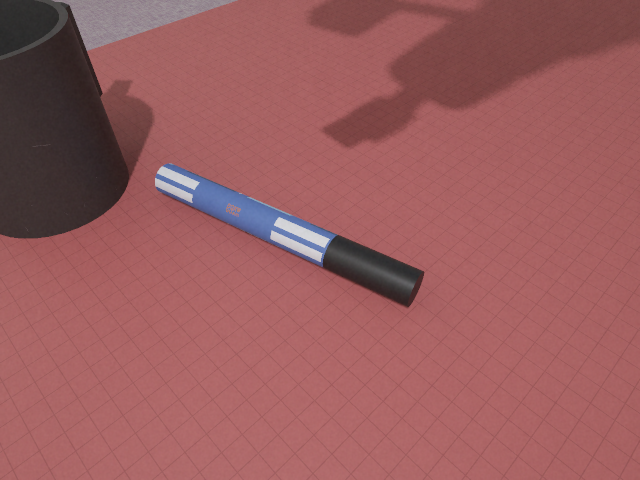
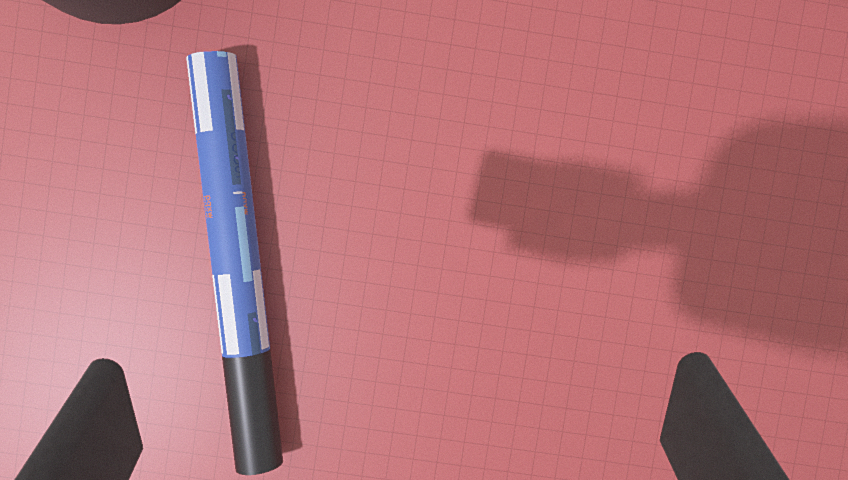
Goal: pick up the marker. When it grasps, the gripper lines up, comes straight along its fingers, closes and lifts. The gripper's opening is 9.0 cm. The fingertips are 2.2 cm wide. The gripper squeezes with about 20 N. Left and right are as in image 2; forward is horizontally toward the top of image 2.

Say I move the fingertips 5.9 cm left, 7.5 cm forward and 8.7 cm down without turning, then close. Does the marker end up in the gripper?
No.

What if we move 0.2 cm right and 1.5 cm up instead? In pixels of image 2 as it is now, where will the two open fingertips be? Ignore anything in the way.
(105, 438) and (717, 429)

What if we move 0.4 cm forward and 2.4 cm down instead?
(183, 350) and (620, 345)
